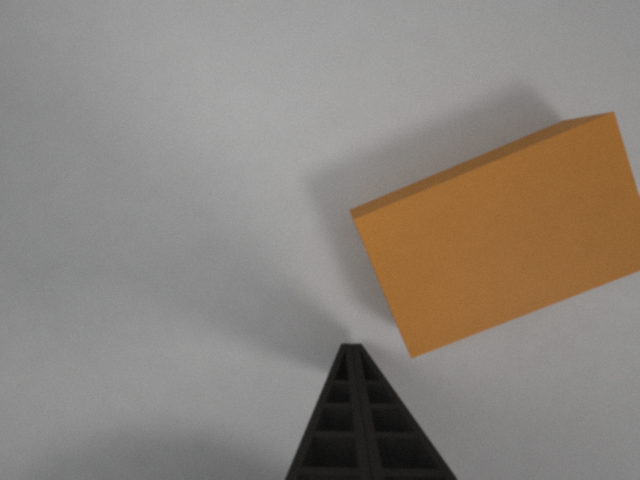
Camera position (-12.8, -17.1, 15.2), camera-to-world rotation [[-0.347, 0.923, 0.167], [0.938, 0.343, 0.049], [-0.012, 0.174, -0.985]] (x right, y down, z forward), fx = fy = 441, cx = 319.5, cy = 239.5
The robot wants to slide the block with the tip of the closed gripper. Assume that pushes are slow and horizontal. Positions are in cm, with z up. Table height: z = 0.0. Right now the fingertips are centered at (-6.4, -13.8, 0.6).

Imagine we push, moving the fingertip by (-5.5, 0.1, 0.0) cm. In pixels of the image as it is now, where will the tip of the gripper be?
(411, 222)

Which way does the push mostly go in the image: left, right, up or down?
up

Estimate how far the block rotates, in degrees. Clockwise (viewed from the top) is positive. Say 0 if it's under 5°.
24
